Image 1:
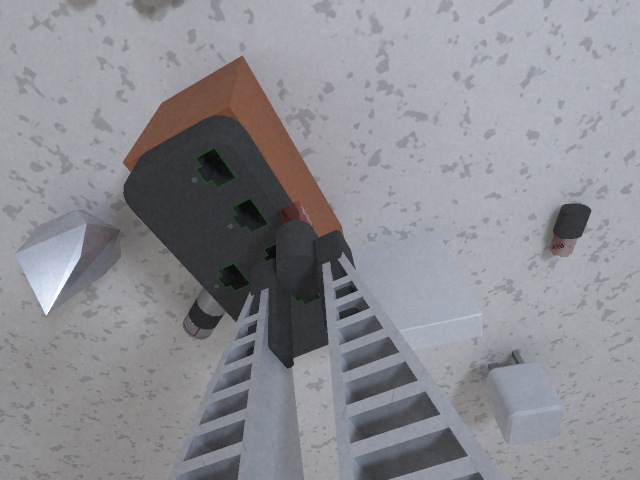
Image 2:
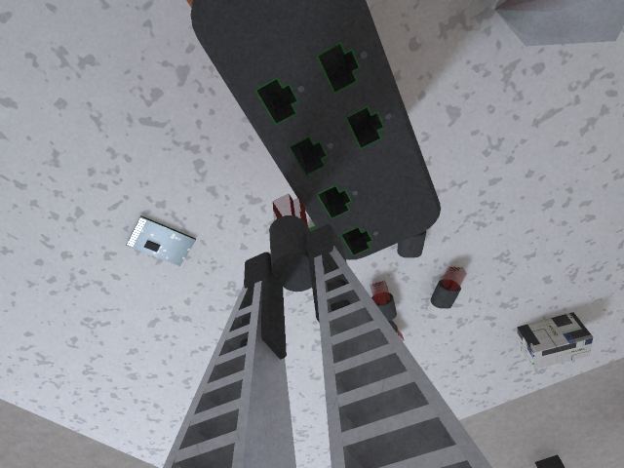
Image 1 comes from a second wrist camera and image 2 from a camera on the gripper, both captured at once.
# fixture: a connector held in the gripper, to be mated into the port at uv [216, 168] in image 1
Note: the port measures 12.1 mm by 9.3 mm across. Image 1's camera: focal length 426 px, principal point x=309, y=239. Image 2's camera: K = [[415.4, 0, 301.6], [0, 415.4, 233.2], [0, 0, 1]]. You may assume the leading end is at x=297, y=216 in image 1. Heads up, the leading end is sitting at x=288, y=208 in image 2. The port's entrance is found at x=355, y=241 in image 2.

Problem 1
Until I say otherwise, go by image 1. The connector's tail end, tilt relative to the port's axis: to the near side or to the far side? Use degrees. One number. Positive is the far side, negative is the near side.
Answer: -1
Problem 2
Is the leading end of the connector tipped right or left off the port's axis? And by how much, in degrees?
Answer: 1° right
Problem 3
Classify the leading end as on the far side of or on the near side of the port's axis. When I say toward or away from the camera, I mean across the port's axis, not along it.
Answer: Far side
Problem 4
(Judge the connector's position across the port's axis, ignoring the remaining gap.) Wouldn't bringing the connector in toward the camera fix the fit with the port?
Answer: Yes
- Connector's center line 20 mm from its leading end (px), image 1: x=299, y=249
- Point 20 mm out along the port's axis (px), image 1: x=208, y=199
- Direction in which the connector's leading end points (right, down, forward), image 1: [-0.05, -0.57, 0.82]
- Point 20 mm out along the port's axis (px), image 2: x=365, y=276
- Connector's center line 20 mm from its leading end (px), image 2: x=292, y=243
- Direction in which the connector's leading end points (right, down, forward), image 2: [-0.10, -0.62, 0.78]
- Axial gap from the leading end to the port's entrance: 2 mm
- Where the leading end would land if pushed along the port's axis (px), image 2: x=287, y=205
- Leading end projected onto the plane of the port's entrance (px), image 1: x=297, y=213
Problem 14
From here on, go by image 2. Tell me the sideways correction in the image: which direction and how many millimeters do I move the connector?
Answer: Right, 22 mm
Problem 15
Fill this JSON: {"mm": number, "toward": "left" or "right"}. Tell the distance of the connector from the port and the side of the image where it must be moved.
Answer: {"mm": 22, "toward": "right"}
